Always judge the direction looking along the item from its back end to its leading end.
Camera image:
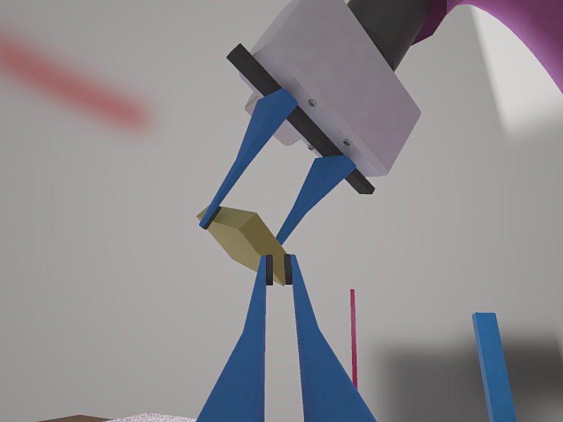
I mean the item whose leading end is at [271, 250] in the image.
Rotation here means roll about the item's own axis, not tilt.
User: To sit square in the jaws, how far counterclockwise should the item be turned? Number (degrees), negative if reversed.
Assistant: -14.6

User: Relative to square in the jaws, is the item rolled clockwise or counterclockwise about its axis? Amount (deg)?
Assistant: counterclockwise, 14.6°
